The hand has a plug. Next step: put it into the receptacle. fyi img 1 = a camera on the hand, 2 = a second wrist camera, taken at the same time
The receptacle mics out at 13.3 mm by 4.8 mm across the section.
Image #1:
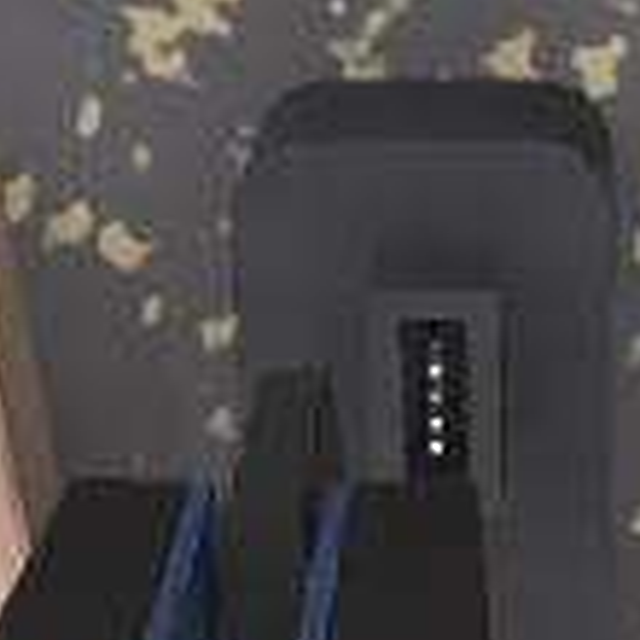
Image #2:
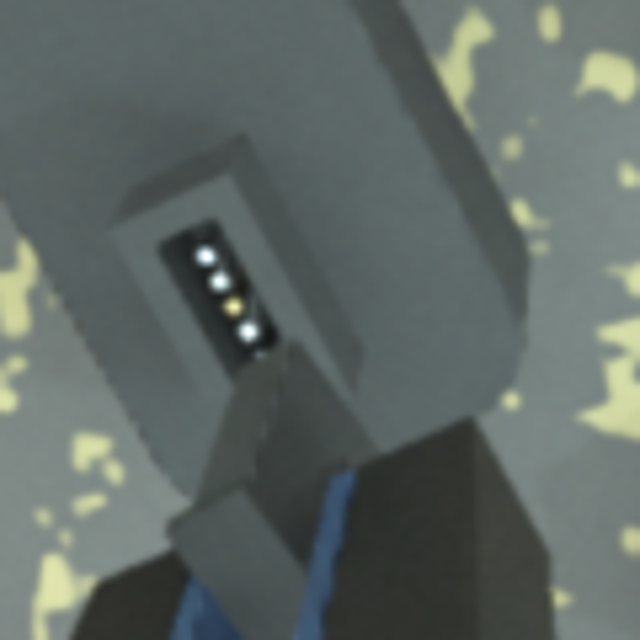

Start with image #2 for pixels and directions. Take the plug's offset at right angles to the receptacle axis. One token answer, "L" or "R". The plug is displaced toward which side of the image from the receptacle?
R

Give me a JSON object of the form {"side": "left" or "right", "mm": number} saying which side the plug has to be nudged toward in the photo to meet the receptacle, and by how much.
{"side": "left", "mm": 8.0}

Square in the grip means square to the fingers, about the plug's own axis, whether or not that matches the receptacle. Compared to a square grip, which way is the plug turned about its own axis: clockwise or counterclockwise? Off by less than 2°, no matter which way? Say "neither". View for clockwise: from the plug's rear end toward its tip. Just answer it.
counterclockwise

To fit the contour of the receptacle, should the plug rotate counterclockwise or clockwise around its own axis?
clockwise
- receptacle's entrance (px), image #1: (434, 405)
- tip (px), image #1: (310, 459)
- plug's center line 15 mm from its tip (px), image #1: (288, 564)
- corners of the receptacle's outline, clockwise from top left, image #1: (399, 319), (466, 319), (469, 489), (403, 489)
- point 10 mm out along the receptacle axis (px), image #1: (428, 463)
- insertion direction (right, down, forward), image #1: [0.01, -0.27, 0.96]
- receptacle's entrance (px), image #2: (231, 314)
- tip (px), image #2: (327, 436)
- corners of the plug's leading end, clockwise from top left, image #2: (234, 370), (295, 333), (419, 501), (358, 537)
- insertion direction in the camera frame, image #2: [0.01, -0.27, 0.96]
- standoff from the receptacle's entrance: 18.6 mm
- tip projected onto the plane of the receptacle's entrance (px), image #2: (354, 324)
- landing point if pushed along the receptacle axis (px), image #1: (333, 351)

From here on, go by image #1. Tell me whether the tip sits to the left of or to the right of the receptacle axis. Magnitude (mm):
7.7 mm left

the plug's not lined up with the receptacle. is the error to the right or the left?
to the left
